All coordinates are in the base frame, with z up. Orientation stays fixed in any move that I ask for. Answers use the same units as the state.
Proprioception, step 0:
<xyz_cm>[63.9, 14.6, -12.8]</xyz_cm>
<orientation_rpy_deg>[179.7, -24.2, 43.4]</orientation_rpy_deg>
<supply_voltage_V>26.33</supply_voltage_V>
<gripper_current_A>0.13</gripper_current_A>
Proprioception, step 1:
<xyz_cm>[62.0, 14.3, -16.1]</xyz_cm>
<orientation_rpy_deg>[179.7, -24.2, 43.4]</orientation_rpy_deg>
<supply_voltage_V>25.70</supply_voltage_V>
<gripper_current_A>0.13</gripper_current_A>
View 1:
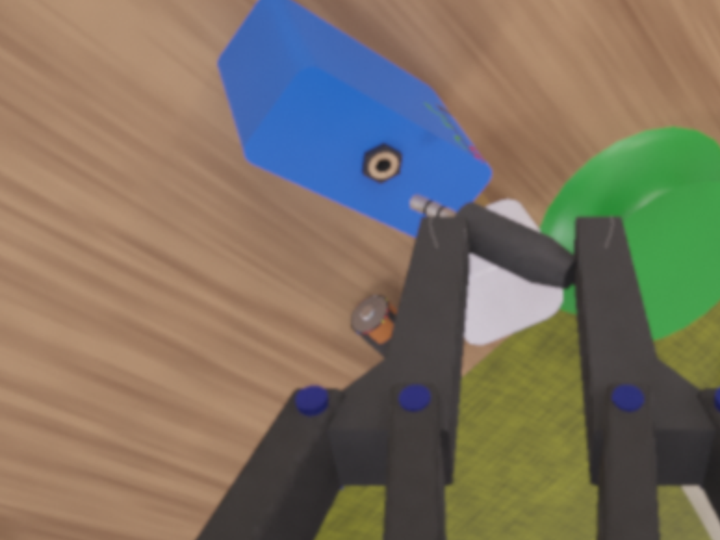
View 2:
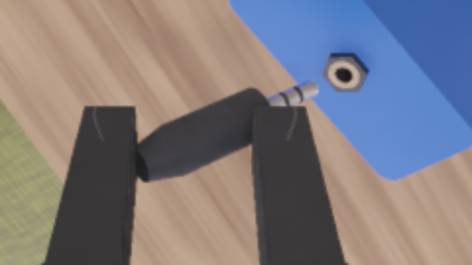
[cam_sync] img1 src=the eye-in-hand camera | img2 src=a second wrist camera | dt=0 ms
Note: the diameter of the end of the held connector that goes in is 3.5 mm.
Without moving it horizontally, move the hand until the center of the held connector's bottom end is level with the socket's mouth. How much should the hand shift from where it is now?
[0.0, 0.0, -1.1]
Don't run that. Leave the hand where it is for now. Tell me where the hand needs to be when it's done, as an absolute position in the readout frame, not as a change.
[62.0, 14.3, -16.1]
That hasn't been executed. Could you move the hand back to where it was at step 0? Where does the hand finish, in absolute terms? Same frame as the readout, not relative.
[63.9, 14.6, -12.8]
